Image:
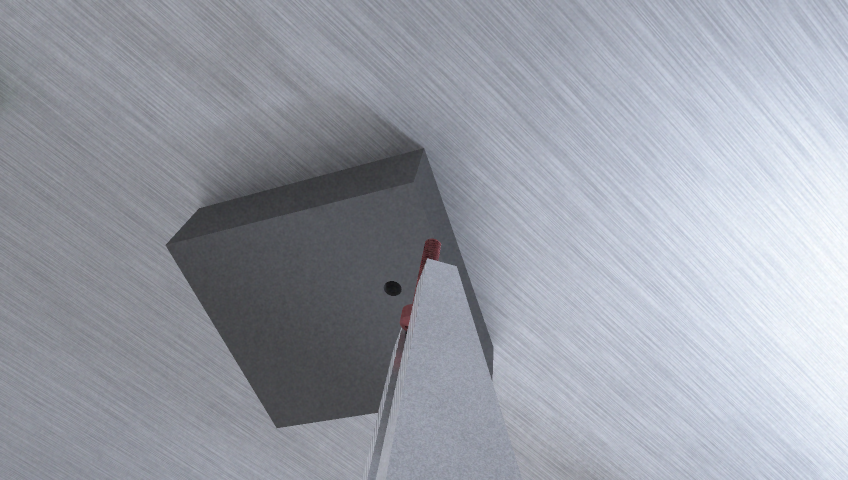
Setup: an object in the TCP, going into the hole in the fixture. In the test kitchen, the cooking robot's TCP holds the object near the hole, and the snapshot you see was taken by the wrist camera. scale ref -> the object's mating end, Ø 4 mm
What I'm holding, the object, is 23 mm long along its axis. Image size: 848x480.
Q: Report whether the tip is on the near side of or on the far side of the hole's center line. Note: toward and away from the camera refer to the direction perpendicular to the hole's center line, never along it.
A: near side
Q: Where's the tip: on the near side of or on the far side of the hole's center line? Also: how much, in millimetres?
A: near side, 25.1 mm
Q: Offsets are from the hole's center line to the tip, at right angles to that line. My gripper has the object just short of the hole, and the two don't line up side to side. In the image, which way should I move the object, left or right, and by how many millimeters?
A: Left, 7.2 mm
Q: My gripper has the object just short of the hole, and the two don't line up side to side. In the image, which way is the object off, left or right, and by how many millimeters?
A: Right, 7.2 mm
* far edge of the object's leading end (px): (431, 248)
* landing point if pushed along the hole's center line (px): (438, 217)
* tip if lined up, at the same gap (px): (384, 317)
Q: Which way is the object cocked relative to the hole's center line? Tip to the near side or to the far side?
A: near side
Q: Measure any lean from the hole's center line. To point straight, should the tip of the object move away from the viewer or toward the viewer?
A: away
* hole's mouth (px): (392, 288)
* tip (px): (433, 243)
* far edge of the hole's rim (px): (391, 295)
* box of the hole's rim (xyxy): [383, 281, 401, 295]
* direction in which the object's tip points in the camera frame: [0.16, -0.78, 0.60]
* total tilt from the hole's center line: 21 deg
